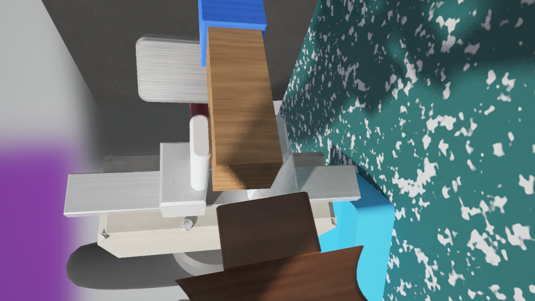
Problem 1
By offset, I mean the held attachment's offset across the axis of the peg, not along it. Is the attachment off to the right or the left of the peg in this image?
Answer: The right
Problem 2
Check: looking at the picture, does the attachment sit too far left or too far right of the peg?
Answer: Too far right
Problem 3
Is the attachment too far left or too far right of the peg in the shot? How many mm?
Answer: Right, 3.3 mm
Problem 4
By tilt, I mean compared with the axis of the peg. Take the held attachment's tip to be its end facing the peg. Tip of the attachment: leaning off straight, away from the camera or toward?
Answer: Toward
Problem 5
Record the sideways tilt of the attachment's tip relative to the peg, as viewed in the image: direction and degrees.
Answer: Left, 3°
